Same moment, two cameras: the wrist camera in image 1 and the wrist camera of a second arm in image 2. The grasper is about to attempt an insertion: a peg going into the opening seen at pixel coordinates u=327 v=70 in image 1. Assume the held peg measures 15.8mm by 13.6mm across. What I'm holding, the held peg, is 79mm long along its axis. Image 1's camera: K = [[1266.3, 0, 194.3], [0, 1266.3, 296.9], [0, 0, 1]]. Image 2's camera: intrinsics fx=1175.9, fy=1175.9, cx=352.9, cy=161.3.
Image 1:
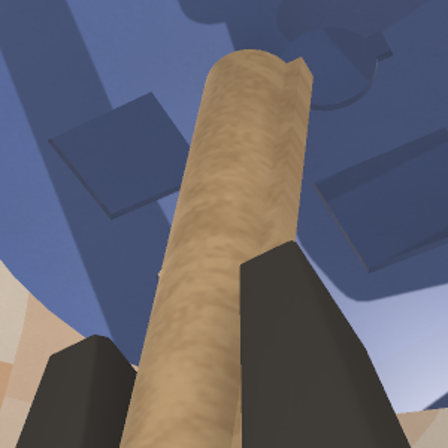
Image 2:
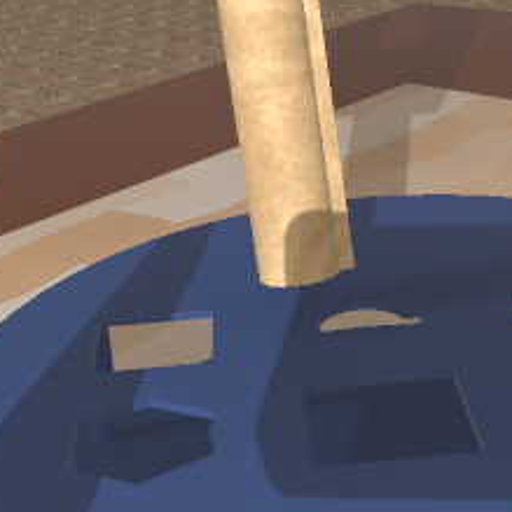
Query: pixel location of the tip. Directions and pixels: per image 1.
(251, 91)
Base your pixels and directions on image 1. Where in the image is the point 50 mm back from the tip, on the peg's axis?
(211, 318)
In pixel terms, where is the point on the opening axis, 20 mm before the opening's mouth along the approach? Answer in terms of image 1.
(338, 154)
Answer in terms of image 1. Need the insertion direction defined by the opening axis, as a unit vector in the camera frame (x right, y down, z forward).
[0.00, -0.70, 0.71]
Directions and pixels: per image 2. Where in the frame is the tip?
(300, 273)
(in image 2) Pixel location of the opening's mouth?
(363, 321)
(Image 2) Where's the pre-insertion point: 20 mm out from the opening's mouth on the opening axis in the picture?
(358, 207)
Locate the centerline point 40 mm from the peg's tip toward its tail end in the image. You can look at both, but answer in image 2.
(265, 34)
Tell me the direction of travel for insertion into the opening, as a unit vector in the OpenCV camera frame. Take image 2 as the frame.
[0.04, 0.95, 0.32]
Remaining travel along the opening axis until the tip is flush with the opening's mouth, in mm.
6.6 mm
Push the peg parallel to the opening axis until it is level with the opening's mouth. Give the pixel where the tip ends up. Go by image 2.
(302, 309)
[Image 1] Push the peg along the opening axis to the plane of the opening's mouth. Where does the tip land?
(250, 65)
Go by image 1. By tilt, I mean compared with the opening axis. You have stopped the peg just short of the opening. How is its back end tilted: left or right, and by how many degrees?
Left, 7°
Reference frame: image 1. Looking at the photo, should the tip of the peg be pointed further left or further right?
It should be pointed further left.
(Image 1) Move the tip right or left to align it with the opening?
Right
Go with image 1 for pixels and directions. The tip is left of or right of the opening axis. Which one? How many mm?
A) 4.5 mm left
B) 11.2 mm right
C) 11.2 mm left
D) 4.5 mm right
C
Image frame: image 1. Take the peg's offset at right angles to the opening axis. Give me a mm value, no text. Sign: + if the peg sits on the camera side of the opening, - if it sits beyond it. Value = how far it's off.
2.3
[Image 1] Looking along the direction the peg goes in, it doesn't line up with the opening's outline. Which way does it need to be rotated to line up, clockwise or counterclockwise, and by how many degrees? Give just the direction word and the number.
clockwise 2
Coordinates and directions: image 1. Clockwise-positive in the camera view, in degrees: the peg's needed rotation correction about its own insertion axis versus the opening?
2°
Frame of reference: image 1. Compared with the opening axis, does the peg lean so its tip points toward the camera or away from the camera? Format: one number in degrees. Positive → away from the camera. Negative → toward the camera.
5
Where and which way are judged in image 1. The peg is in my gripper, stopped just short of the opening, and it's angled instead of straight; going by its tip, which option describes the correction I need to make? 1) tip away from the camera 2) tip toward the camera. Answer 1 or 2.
2
